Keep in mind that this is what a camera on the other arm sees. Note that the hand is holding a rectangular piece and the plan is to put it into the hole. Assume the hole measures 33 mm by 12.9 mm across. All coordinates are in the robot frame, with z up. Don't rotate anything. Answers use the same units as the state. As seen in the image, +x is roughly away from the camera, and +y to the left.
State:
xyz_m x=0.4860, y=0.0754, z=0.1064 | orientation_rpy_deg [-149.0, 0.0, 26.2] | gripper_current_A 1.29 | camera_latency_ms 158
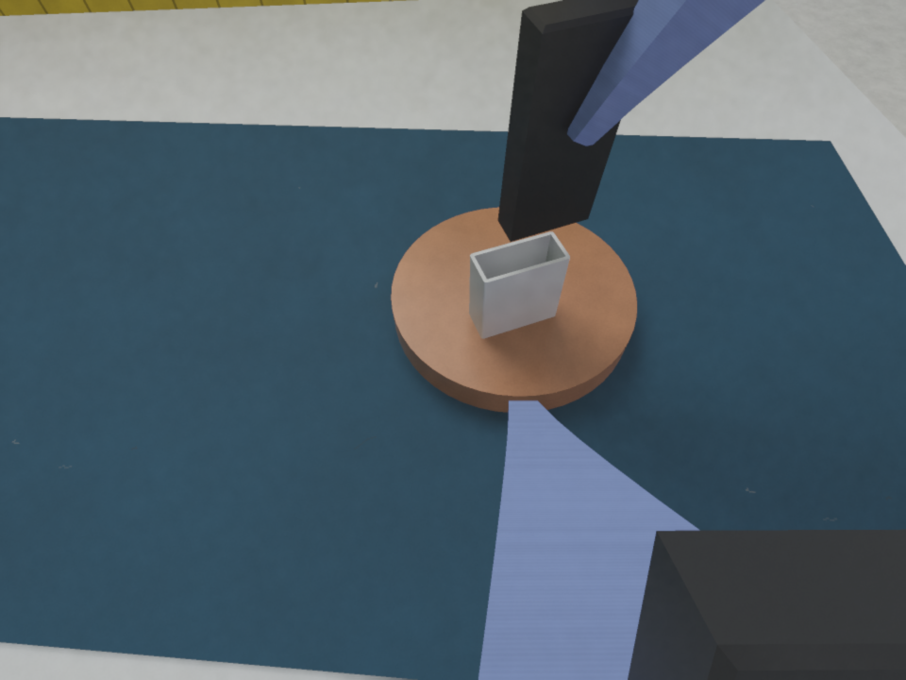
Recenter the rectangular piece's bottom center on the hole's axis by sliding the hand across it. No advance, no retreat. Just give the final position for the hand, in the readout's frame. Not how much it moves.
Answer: x=0.4826, y=0.0822, z=0.1064
